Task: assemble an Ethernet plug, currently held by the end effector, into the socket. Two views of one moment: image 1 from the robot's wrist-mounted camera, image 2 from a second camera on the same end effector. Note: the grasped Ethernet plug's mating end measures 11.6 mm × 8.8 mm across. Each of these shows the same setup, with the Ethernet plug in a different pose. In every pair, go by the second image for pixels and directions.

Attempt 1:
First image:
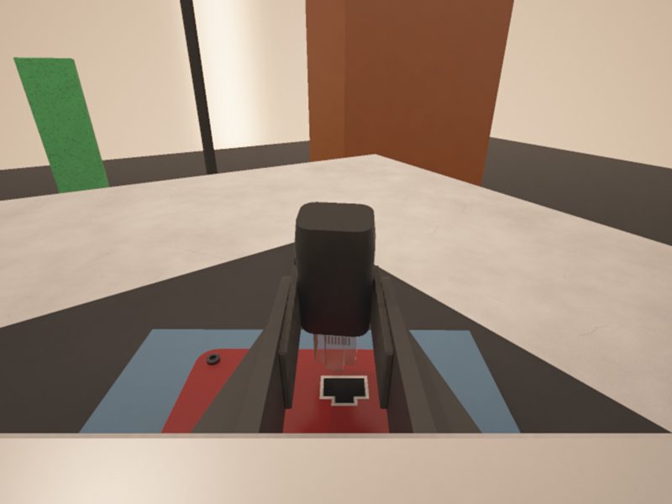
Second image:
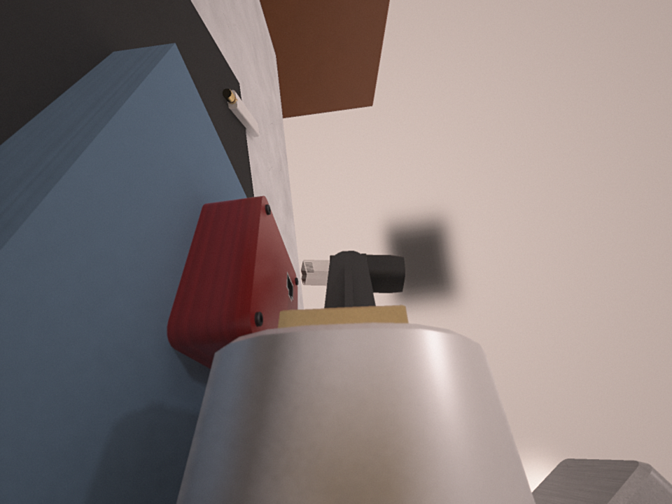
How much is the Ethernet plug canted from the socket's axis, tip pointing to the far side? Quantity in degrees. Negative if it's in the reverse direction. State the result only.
6
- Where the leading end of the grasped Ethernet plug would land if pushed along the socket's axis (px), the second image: (289, 274)

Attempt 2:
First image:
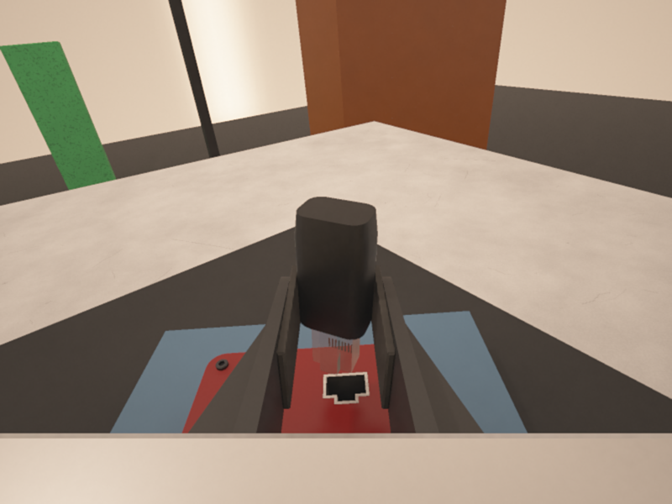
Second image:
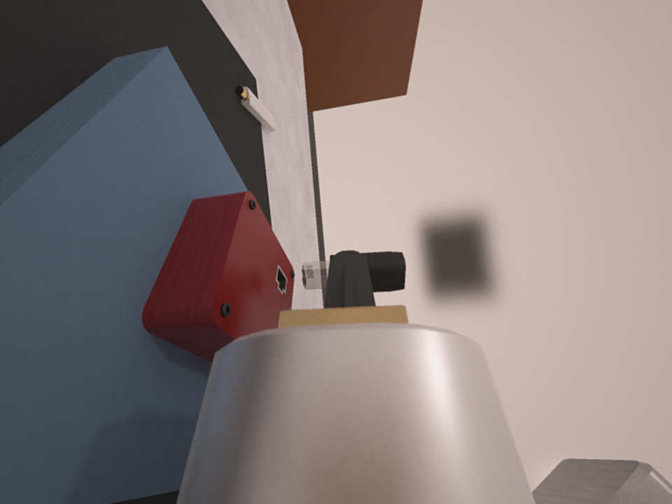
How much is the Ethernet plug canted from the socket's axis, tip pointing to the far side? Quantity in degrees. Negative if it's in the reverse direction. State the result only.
-4
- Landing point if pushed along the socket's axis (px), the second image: (280, 278)

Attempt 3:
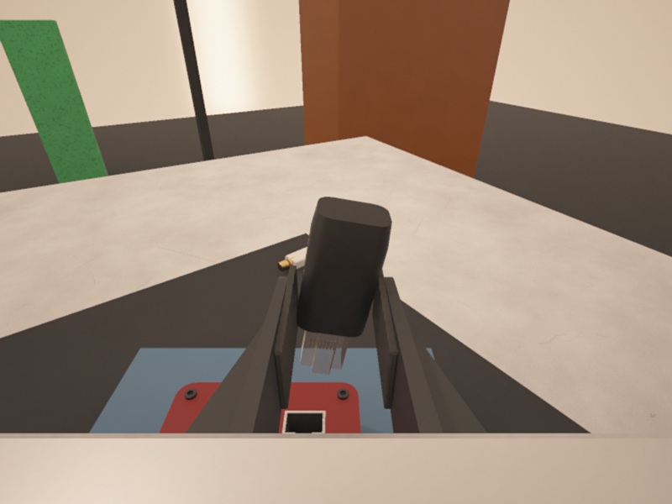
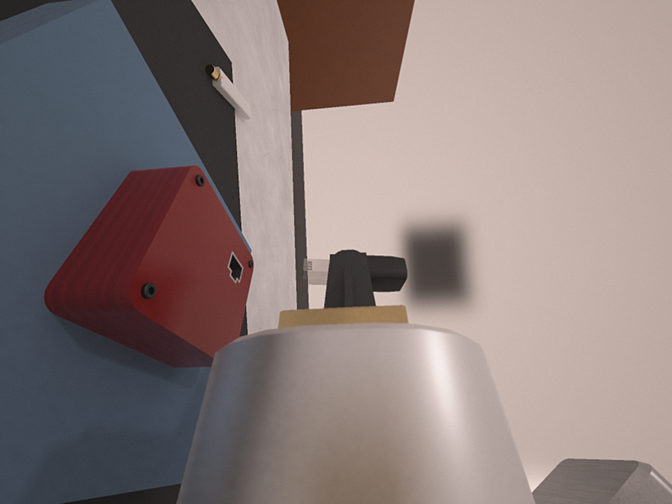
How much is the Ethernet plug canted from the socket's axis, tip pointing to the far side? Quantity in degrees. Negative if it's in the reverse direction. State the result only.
-9
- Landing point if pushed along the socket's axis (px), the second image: (240, 274)
